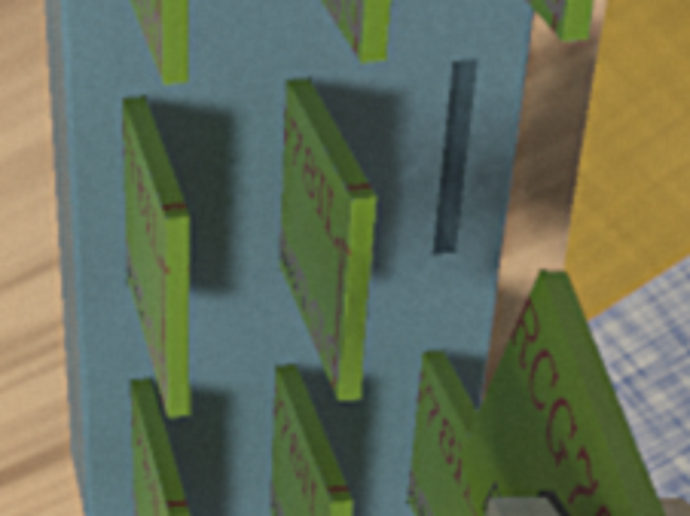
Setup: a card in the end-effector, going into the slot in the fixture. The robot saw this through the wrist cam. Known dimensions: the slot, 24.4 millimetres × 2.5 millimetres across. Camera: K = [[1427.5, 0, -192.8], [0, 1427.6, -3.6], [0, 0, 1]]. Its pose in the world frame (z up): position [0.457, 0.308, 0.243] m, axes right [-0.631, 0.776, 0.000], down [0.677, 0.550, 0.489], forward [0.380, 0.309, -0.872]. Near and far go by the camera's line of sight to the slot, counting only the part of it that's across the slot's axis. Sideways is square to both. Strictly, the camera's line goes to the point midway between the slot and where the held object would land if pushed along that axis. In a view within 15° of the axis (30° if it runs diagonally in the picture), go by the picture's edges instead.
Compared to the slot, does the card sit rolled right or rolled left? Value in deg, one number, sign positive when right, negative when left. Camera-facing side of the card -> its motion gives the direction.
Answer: 7.5
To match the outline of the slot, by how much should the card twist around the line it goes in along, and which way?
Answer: Anticlockwise, 7.5°.
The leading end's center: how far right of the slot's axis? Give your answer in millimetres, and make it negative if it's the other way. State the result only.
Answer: -5.6
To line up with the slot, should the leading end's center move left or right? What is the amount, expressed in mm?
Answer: Right, 5.6 mm
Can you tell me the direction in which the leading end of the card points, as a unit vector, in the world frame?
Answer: [-0.18, 0.01, -0.98]
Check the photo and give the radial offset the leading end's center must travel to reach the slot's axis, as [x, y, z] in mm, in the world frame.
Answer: [-4.5, 5.0, 0.0]
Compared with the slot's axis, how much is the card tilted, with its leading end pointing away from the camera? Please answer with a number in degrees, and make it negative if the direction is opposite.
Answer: -1.9
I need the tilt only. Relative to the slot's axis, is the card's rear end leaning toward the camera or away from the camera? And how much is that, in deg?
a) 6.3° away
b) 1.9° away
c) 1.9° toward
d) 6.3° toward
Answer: b
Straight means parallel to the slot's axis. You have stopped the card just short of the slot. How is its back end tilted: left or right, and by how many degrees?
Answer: Left, 10.0°
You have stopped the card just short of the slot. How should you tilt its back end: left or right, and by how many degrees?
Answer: Right, 10.0°
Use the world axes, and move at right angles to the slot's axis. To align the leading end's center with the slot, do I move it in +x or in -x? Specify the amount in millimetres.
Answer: -x, 4.5 mm
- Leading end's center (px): (509, 366)
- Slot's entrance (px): (454, 160)
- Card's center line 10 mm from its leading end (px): (543, 468)
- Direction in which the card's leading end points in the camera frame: [0.12, -0.59, 0.80]
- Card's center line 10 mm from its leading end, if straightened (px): (564, 457)
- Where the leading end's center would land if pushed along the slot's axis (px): (387, 163)
